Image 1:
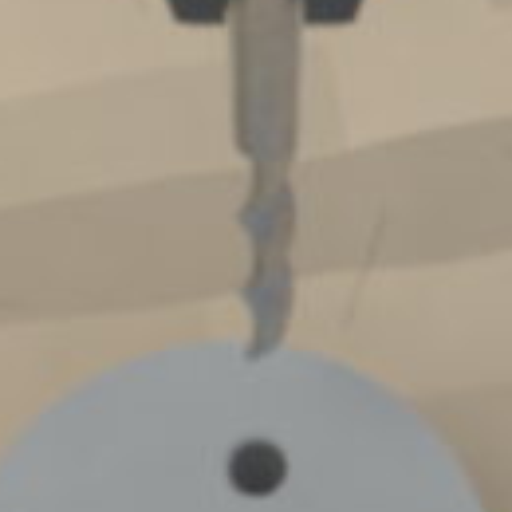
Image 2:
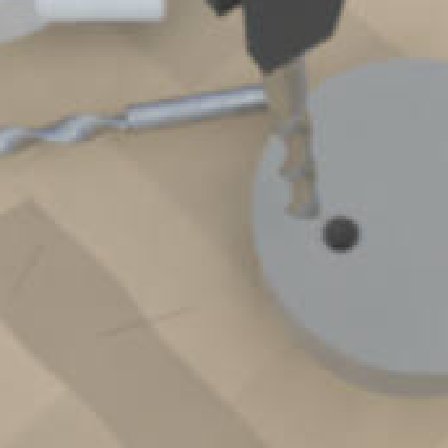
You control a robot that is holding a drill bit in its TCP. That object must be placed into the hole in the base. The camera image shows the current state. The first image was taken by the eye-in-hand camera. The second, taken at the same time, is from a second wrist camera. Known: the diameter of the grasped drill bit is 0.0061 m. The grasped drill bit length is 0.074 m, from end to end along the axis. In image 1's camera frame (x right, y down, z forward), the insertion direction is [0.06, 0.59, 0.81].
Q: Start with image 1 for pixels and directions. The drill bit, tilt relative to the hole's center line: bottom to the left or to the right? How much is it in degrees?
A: left, 3.9°

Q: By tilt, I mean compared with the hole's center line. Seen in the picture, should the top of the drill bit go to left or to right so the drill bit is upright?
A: left

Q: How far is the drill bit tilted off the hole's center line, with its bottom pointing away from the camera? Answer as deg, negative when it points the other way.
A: 0.7

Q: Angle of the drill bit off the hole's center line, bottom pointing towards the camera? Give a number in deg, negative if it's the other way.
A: -0.7

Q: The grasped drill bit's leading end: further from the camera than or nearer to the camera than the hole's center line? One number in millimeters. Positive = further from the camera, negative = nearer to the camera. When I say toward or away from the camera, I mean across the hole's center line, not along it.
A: 6

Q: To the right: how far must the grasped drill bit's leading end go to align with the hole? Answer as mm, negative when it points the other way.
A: -3

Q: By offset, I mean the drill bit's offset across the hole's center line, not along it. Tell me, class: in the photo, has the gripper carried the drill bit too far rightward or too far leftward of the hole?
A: It has carried it too far rightward.
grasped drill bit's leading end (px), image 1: (265, 341)
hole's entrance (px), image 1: (257, 465)
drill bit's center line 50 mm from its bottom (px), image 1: (265, 79)
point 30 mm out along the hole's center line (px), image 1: (236, 347)
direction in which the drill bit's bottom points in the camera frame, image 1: [-0.01, 0.59, 0.81]
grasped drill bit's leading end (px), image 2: (302, 211)
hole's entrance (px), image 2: (340, 232)
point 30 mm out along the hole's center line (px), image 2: (343, 172)
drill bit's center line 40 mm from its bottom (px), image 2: (287, 100)
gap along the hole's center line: 18 mm
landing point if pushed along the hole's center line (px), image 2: (304, 244)
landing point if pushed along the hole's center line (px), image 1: (275, 410)
